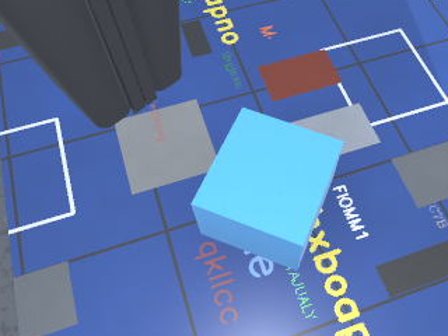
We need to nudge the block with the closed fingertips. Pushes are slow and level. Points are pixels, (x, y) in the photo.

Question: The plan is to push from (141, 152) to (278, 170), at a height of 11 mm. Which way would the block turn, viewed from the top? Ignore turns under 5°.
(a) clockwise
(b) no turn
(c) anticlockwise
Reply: a
